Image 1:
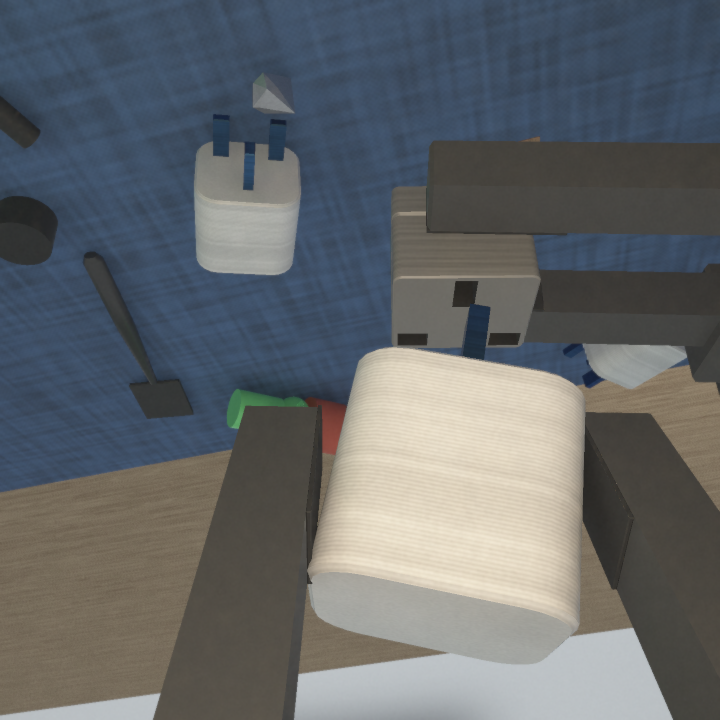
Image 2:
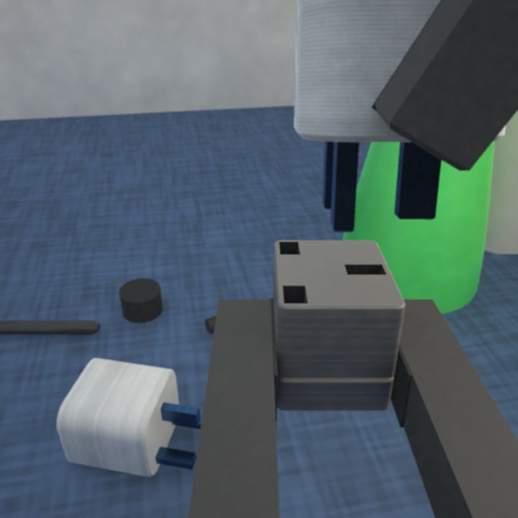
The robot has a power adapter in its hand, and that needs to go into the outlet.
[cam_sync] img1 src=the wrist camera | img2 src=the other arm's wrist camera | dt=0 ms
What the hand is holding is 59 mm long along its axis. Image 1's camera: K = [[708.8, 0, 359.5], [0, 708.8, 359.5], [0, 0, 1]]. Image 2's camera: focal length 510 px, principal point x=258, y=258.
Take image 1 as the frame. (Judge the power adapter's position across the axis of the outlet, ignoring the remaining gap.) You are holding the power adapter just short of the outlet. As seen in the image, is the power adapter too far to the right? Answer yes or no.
Yes

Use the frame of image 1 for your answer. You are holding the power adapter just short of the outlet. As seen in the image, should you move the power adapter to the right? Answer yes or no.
No

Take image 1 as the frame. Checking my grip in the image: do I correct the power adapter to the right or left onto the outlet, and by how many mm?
Left, 1.8 mm

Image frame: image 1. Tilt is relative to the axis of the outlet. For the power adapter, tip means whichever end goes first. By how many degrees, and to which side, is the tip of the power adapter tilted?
11° to the right

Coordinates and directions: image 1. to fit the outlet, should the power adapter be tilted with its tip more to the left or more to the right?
left

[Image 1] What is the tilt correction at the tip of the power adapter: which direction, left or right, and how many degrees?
Left, 11°

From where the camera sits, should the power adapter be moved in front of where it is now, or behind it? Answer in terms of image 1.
behind

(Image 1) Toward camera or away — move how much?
9.2 mm away from the camera.

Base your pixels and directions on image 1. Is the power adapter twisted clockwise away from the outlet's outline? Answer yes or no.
Yes
